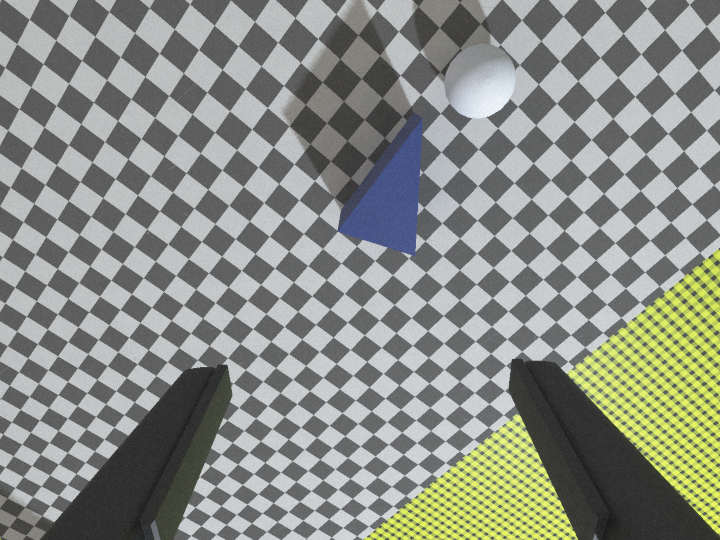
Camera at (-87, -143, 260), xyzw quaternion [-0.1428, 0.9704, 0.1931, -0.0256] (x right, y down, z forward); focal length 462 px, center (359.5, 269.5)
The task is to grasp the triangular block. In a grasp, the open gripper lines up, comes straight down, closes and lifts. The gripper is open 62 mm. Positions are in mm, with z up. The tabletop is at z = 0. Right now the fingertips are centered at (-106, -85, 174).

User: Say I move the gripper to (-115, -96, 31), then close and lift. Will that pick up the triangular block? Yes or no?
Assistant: Yes
